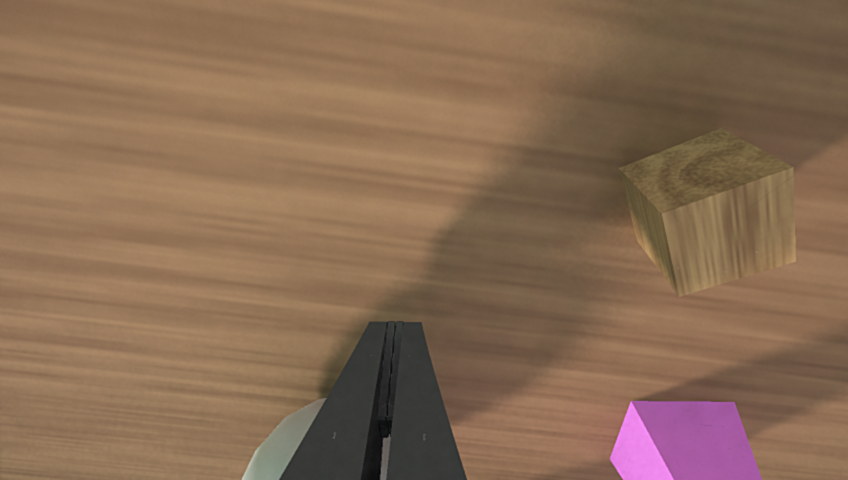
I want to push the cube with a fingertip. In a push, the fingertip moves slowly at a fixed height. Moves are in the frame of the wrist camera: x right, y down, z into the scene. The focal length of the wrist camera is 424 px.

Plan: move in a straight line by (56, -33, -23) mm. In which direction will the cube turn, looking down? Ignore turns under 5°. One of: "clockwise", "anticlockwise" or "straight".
clockwise

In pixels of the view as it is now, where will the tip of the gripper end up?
(656, 195)

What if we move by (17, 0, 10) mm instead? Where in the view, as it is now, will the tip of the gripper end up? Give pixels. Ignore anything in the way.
(459, 323)

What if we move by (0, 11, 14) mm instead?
(399, 356)
